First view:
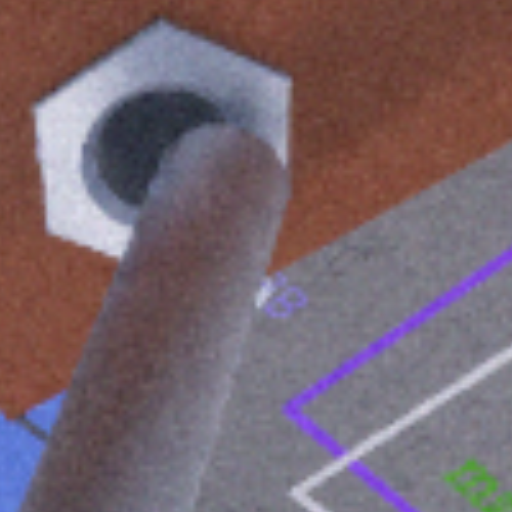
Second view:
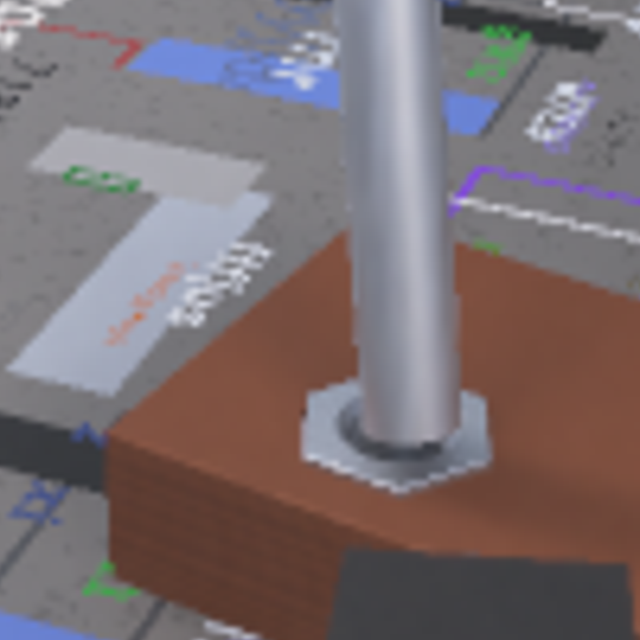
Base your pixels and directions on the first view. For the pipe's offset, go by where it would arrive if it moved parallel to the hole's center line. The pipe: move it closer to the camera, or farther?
Closer
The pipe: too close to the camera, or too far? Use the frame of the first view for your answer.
Too far
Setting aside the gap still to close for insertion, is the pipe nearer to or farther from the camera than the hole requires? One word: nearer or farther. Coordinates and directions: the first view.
farther
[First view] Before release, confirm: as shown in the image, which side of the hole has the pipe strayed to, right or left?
Right
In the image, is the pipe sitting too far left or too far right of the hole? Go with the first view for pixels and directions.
Right
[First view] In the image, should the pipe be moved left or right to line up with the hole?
Left
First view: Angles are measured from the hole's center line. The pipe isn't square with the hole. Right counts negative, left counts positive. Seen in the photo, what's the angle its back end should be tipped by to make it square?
-15°
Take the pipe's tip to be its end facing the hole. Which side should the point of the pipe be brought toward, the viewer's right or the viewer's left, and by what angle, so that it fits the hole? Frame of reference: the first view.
The viewer's left, 15°
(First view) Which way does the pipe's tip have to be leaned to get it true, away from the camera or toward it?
Toward
